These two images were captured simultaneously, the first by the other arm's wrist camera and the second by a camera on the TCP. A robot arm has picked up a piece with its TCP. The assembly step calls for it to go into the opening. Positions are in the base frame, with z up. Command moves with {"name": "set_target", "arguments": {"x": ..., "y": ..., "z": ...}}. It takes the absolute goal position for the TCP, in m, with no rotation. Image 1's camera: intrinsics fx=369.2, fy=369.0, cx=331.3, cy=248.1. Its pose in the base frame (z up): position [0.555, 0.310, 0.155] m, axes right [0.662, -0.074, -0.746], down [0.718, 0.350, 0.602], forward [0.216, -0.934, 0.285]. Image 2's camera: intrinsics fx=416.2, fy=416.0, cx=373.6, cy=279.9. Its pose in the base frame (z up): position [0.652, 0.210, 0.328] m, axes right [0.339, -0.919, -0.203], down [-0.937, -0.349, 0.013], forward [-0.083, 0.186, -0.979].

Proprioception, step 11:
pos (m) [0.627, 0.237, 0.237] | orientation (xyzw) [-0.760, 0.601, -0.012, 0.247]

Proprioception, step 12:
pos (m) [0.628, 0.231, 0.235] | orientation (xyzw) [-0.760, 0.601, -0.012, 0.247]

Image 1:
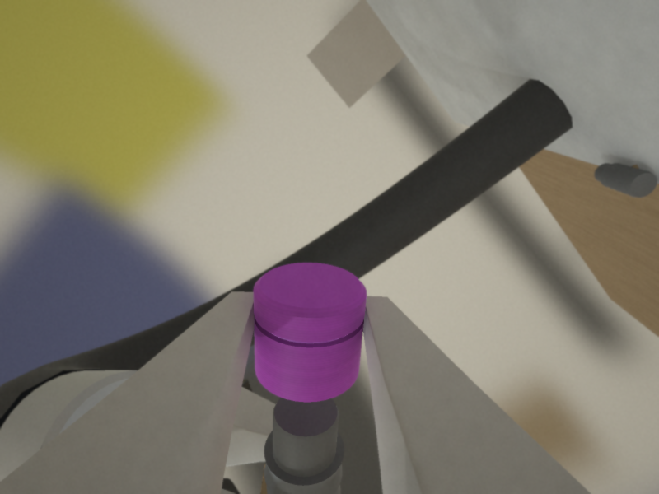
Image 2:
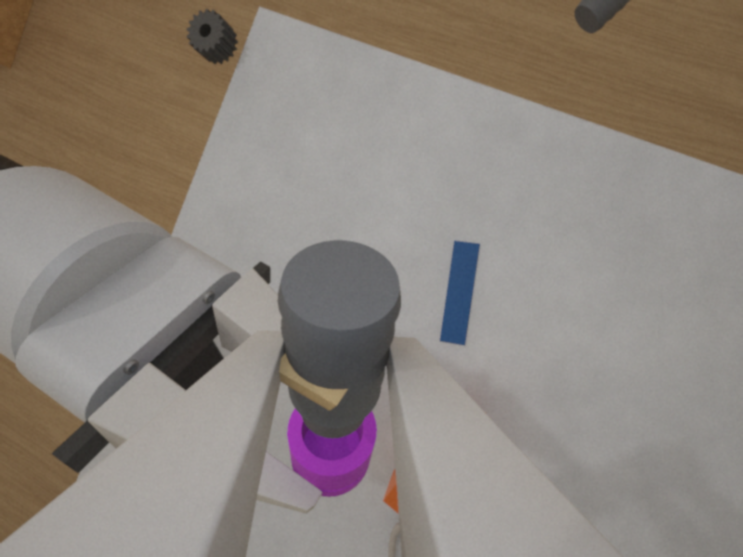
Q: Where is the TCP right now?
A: [0.628, 0.231, 0.235]
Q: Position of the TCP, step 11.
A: [0.627, 0.237, 0.237]
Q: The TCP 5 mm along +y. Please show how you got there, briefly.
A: Now at [0.628, 0.231, 0.235]
Move by [0.000, 0.005, 0.000]
x: 0.628 + 0.000 = 0.628
y: 0.231 + 0.005 = 0.236
z: 0.235 + 0.000 = 0.235
Final answer: {"name": "set_target", "arguments": {"x": 0.628, "y": 0.236, "z": 0.235}}
